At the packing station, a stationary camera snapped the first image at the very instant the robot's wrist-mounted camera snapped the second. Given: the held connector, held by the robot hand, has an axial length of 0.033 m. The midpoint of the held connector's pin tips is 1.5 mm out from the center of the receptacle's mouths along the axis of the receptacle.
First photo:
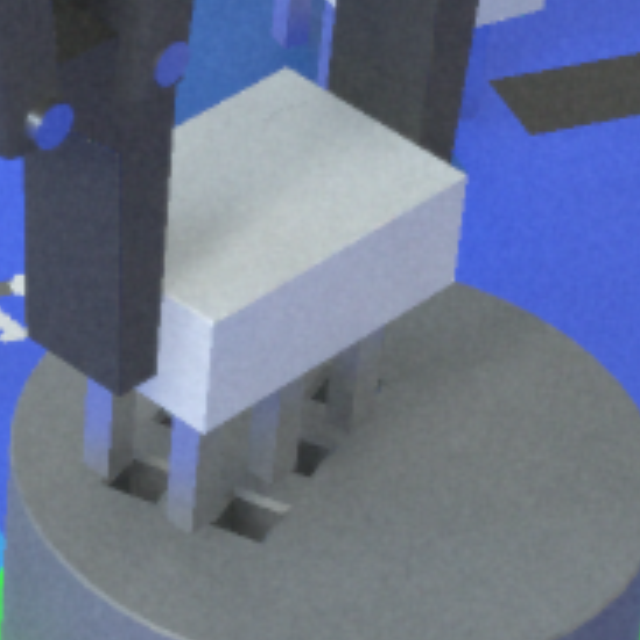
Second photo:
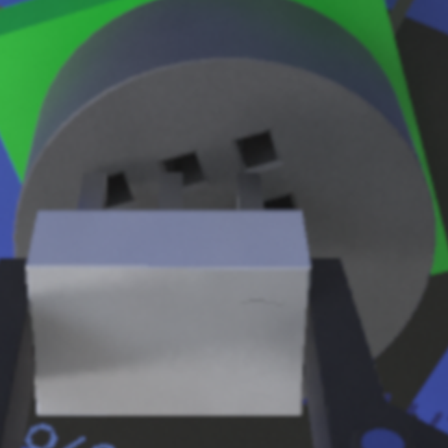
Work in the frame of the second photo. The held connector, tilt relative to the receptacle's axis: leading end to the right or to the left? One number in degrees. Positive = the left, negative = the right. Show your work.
Leading end at (171, 215)
30 mm back along its center line: (169, 332)
If it were straight, that would be at (170, 333)
The difference has a component of 0.8 px to the left
At about 7.3 px/mm, that's 0.8 / 7.3 = 0.1 mm
Its rear end leans asin(0.1 / 30) = 0° that way
Answer: 0
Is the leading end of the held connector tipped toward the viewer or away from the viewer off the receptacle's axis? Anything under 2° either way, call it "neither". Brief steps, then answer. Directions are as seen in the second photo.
Leading end at (171, 215)
30 mm back along its center line: (169, 332)
If it were straight, that would be at (170, 333)
The difference has a component of 1.0 px toward the viewer
At about 5.87 px/mm, that's 1.0 / 5.87 = 0.2 mm
Its rear end leans asin(0.2 / 30) = 0° that way
Answer: neither
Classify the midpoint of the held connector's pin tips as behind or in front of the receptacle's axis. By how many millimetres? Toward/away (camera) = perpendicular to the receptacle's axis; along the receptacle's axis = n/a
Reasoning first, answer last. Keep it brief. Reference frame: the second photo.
The second photo: leading end at (171, 215), receptacle at (196, 204)
The first photo: leading end at (229, 441), receptacle at (245, 431)
Let g be the gap along the axis, d the offset away from the second photo's camera, and s the offset to the right in the second photo
s ≈ -3.9 mm
In the second photo it looks 1.7 mm out along the axis: 0.53 g + 0.85 d + 0.02 s = 1.7
In the first photo it looks -1.2 mm out along the axis: 0.77 g - 0.41 d + 0.49 s = -1.2
Solving: g = 1.5 mm, d = 1.1 mm
Answer: 1.1 mm behind
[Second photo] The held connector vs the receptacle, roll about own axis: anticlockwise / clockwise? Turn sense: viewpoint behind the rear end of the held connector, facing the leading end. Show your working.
Across its leading end, its midline runs from (85, 215) to (258, 215)
Matched to the receptacle, that would run from (90, 238) to (255, 192)
So it's rolled about 18° clockwise
Answer: Clockwise
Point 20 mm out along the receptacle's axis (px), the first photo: (260, 281)
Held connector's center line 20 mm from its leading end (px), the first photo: (242, 290)
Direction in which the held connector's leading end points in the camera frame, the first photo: [-0.09, 0.73, 0.68]
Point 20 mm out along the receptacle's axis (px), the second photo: (197, 277)
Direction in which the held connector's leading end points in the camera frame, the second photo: [0.00, -0.47, 0.88]
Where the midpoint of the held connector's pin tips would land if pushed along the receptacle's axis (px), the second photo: (171, 210)
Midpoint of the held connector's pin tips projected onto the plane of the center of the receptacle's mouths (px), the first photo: (228, 452)
